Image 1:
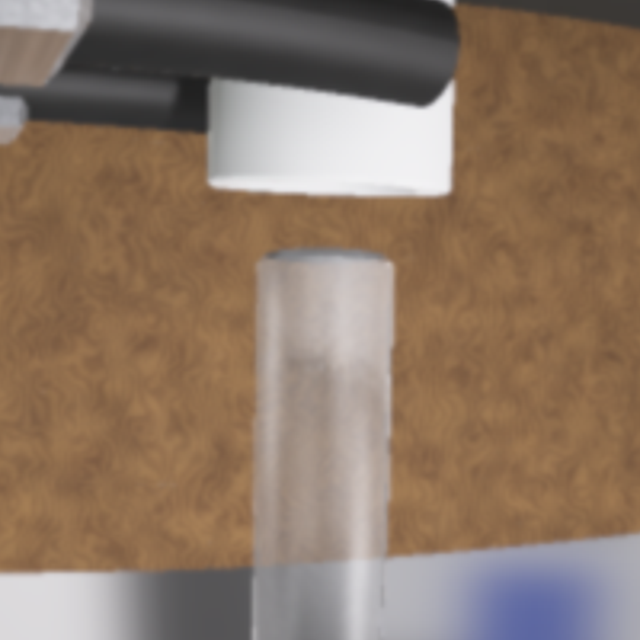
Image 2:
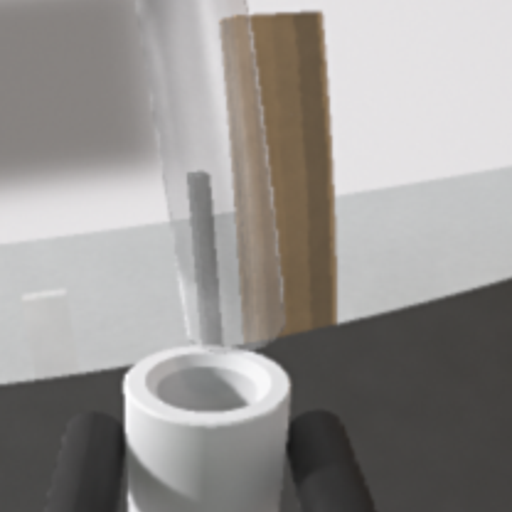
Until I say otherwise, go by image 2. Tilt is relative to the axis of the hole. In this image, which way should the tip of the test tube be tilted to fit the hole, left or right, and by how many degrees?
Left, 8 degrees
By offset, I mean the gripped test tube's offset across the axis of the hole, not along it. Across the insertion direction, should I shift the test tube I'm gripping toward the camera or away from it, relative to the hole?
I should shift it toward the camera.
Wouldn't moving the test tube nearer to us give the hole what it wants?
Yes
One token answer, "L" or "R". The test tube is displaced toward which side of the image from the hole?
R
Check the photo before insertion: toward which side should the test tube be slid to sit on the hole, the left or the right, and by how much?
The left, 4.4 mm
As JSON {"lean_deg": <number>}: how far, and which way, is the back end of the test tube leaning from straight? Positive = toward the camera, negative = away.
{"lean_deg": 3}
